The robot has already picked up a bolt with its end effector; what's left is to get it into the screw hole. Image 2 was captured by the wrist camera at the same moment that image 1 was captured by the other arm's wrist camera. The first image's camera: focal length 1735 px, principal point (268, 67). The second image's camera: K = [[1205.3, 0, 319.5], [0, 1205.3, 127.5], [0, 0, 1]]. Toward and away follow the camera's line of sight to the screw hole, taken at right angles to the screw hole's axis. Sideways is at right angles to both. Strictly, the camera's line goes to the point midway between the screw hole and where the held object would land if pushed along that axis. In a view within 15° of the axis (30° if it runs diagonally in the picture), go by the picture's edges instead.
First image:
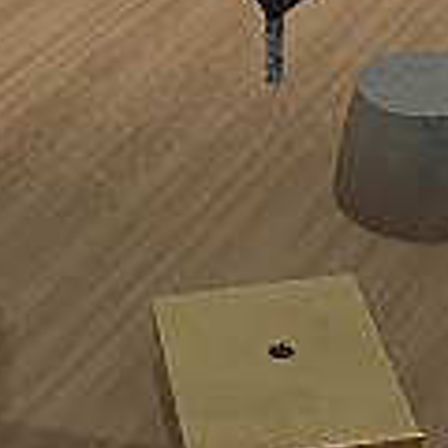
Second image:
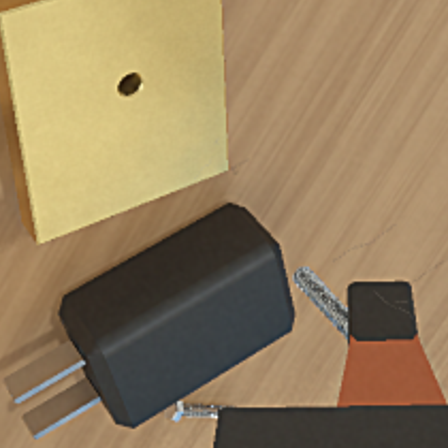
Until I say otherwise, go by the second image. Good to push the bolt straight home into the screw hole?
Yes. It's lined up and straight, so slide it straight in.
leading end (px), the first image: (275, 81)
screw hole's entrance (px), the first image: (281, 350)
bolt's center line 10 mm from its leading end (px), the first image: (274, 27)
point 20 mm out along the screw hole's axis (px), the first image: (280, 258)
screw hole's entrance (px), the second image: (130, 85)
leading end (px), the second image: (300, 273)
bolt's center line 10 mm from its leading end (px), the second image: (339, 316)
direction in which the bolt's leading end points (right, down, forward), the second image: [-0.55, -0.51, 0.66]
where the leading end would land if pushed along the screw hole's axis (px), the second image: (127, 86)
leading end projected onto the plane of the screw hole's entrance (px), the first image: (277, 350)
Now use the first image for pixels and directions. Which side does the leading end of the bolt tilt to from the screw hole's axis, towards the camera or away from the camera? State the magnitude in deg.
0°
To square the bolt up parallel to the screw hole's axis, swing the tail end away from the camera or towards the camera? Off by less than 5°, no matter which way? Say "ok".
ok
